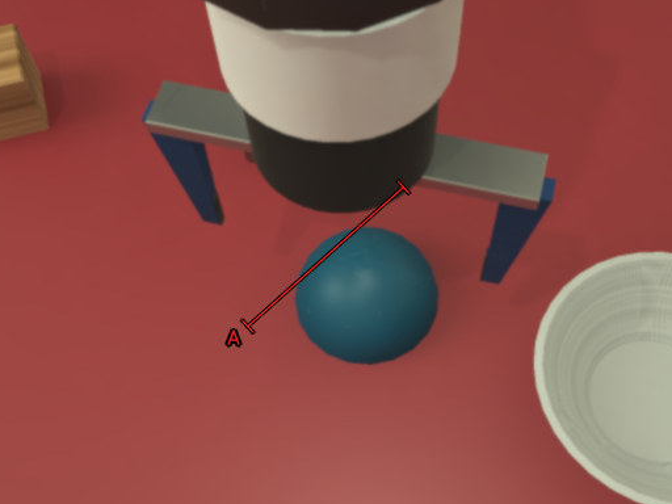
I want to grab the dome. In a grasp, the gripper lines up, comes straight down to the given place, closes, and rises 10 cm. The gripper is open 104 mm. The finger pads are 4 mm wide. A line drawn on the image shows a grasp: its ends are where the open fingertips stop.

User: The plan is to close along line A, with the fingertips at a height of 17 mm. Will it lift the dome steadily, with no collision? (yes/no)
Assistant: no
